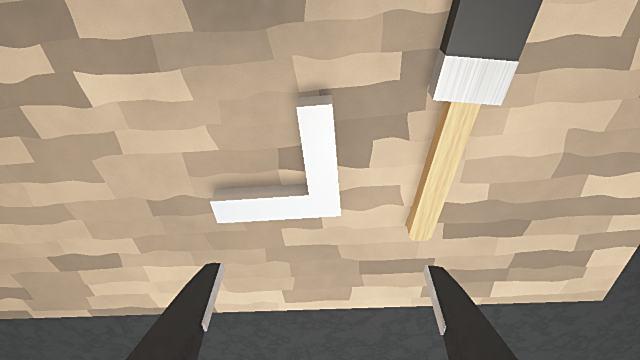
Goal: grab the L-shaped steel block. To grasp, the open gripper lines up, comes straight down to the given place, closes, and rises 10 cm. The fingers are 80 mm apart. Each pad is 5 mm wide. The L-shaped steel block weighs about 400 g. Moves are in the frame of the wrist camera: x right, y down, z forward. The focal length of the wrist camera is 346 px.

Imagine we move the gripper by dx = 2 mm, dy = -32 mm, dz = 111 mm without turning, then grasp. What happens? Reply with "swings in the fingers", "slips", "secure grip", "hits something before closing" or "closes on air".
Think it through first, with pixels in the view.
Open fingertips: (269, 183) and (380, 184)
Their height above the table: 9 mm
Way in: clear.
The fingers overlap it by 6 mm from their tips.
Width at the pads: 21 mm
Once gripped, the pads press on it about 5° from head-on.
Weight: about 400 g
Center of mass: (293, 181), 21 mm horizontally from the middle of where it's gripped
The pads can hold that.
Answer: secure grip

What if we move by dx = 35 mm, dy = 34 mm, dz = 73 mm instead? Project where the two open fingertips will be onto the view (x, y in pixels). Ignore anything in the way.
(314, 292) and (445, 294)

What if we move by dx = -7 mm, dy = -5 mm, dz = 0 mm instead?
(206, 253) and (406, 256)

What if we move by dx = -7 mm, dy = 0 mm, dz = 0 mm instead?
(206, 265) and (406, 268)
